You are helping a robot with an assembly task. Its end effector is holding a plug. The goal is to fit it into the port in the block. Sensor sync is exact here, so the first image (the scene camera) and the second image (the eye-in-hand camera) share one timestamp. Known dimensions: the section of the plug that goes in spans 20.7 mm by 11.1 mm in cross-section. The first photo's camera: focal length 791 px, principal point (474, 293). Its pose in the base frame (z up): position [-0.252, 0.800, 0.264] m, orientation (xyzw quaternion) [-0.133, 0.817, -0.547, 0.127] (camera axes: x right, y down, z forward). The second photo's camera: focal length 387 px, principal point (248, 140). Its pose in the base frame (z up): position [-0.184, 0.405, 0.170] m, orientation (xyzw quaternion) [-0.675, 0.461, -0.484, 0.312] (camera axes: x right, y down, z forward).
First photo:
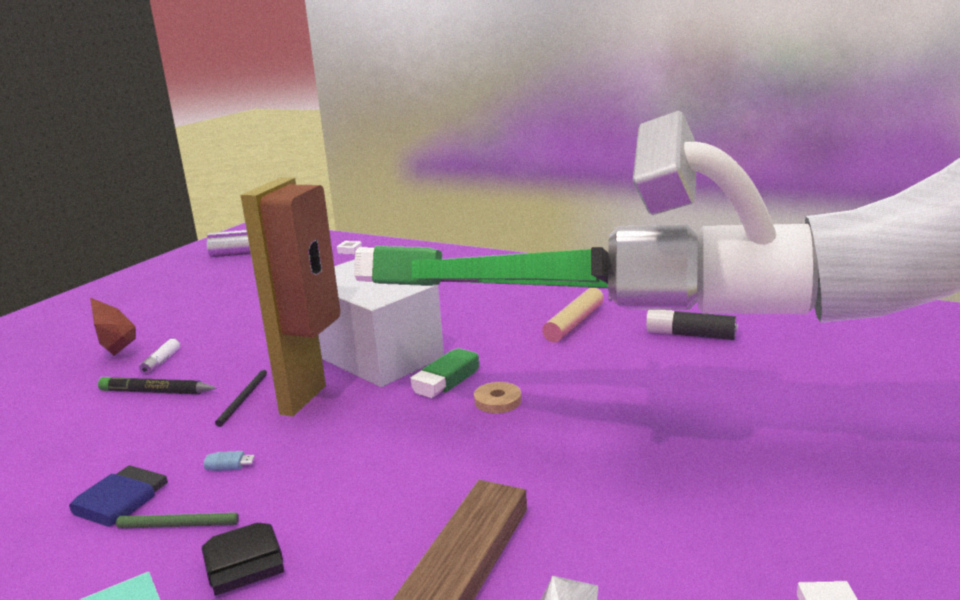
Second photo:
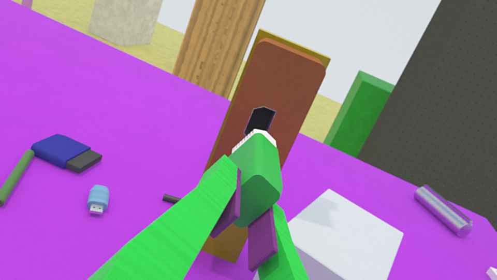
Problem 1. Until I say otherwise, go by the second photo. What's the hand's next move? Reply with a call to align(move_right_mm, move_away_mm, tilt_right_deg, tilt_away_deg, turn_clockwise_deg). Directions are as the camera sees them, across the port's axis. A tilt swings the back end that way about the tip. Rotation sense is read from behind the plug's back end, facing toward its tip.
align(1.1, -1.7, -4, -1, -25)

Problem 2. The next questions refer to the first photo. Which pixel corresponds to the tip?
(358, 264)

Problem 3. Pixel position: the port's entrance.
(314, 258)

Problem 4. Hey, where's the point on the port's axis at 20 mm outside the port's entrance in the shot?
(342, 260)

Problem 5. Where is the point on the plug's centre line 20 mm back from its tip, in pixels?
(388, 265)

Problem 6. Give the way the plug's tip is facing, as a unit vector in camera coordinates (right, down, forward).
[-0.96, -0.04, 0.27]

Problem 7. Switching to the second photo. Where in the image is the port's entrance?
(258, 124)

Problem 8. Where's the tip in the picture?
(251, 146)

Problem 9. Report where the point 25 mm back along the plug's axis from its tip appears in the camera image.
(250, 169)

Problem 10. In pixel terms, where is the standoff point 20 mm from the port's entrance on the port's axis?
(256, 136)

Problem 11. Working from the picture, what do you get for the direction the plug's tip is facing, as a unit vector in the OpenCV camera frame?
[0.02, -0.35, 0.94]

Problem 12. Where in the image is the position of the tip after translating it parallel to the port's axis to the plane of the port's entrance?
(256, 127)

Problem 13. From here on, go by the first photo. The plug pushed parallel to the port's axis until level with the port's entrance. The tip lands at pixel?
(314, 261)

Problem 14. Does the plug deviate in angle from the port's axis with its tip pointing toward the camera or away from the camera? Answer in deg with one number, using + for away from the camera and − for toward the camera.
-3.7

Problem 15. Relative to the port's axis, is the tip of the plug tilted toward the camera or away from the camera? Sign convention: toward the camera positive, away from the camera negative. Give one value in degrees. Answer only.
3.7
